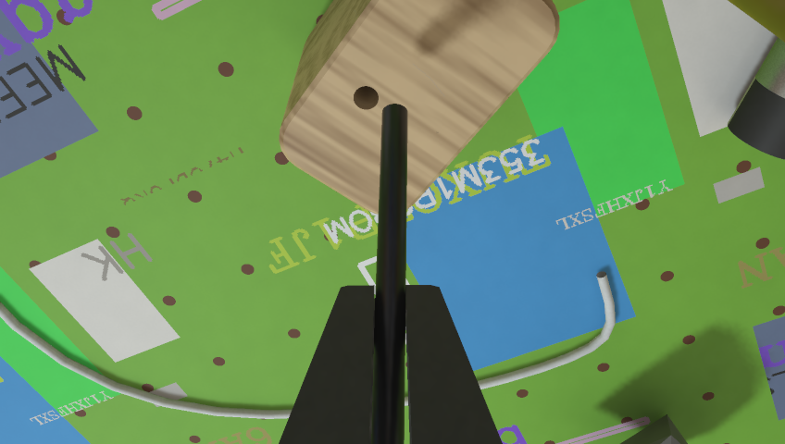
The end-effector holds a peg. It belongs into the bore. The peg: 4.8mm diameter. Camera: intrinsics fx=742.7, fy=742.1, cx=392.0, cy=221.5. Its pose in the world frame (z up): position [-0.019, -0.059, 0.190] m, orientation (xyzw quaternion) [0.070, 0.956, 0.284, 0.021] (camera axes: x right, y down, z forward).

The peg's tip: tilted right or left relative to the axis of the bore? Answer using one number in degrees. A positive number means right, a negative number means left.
0
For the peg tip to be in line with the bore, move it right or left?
left
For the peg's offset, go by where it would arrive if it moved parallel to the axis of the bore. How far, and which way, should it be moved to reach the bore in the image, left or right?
6 mm left
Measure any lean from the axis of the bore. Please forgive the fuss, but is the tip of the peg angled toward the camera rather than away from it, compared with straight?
Yes
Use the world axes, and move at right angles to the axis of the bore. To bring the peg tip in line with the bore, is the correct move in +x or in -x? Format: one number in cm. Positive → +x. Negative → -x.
0.6
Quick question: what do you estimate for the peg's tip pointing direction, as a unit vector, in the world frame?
[-0.07, -0.37, -0.92]
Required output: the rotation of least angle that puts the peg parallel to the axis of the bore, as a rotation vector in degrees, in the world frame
[22, -4, 0]
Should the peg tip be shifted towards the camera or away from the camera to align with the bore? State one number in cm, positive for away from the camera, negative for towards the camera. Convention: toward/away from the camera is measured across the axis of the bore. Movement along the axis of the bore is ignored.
0.2
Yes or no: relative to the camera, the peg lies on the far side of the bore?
No
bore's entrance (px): [366, 98]
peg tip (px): [395, 111]
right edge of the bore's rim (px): [378, 98]
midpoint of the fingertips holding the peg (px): [390, 297]
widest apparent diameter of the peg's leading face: 26 px
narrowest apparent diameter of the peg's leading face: 18 px
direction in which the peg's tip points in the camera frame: [0.02, -0.82, 0.57]
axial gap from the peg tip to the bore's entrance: 1.1 cm
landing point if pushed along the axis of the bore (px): [394, 88]
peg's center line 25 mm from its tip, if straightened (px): [395, 178]
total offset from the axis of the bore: 0.6 cm
